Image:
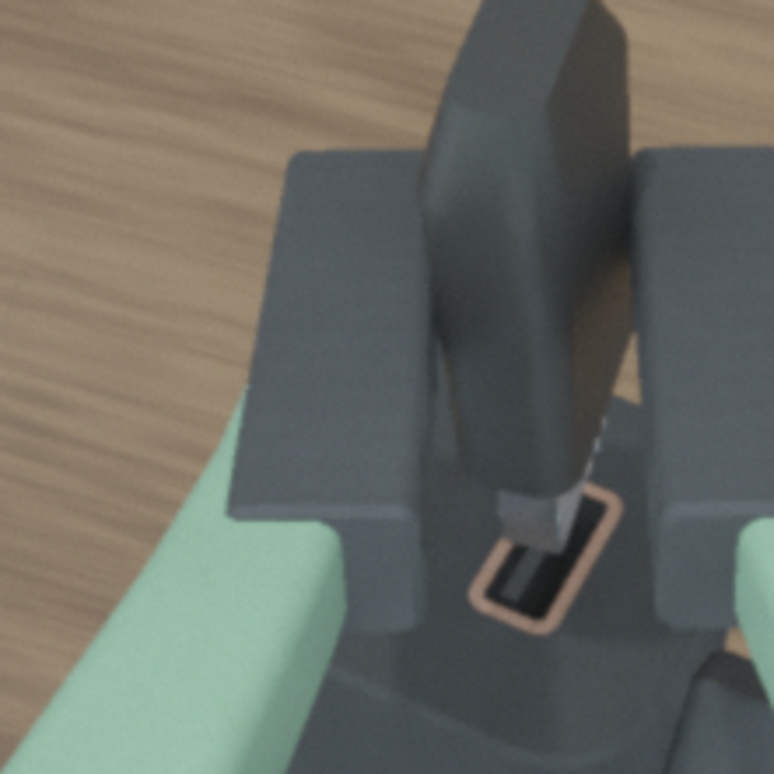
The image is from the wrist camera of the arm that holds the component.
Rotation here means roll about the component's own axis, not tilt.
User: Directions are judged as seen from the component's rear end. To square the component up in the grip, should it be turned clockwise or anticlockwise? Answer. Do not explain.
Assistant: Anticlockwise
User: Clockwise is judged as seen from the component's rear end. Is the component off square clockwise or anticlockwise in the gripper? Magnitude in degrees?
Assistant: 18° clockwise
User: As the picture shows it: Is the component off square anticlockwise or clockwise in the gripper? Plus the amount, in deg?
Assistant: 18° clockwise
